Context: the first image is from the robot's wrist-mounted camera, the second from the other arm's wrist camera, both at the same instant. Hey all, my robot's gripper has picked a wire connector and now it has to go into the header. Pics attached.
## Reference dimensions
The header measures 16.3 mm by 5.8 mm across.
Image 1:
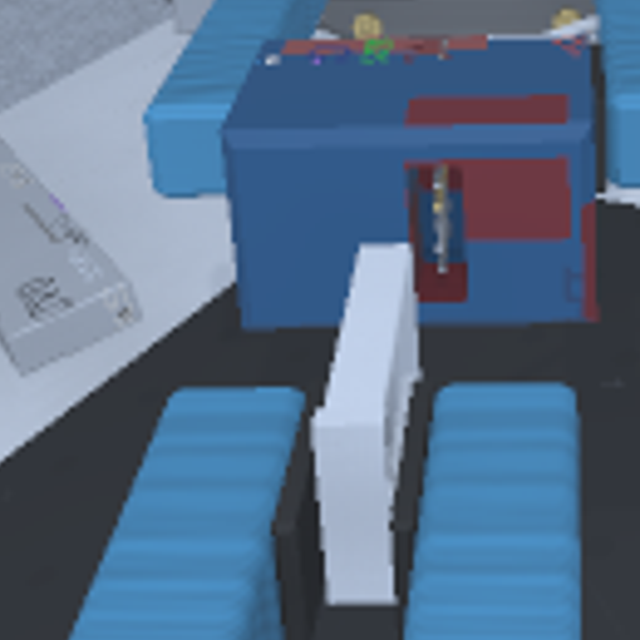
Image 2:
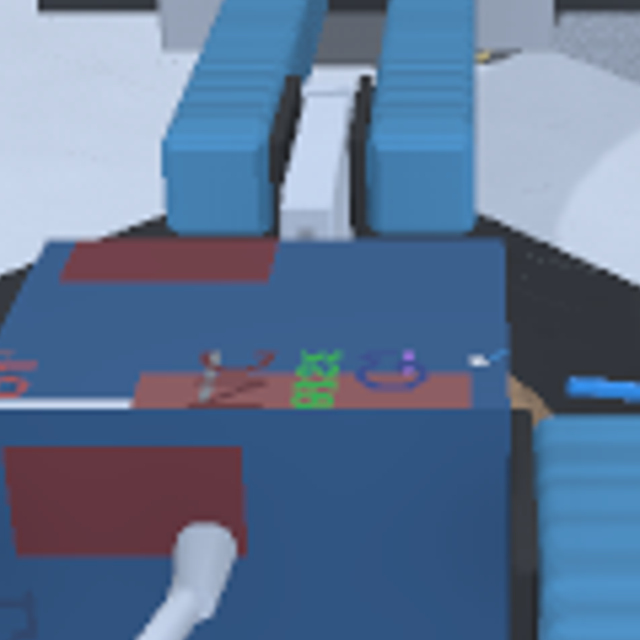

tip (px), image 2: (308, 280)
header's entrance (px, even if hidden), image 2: (252, 351)
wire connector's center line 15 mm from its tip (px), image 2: (321, 209)
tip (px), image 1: (390, 314)

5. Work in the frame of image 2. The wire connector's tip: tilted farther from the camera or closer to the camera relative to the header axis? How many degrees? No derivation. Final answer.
0 deg
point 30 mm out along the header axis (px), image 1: (412, 404)
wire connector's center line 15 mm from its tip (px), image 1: (374, 406)
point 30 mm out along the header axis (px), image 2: (288, 199)
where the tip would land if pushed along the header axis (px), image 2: (293, 358)

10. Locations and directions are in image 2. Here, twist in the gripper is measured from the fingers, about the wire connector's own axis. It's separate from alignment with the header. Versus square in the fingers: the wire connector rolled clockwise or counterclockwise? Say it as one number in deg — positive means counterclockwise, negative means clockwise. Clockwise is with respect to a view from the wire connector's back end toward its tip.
0
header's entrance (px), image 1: (437, 235)

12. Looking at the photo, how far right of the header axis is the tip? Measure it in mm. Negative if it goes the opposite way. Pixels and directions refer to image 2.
3.7
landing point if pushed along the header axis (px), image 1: (404, 242)
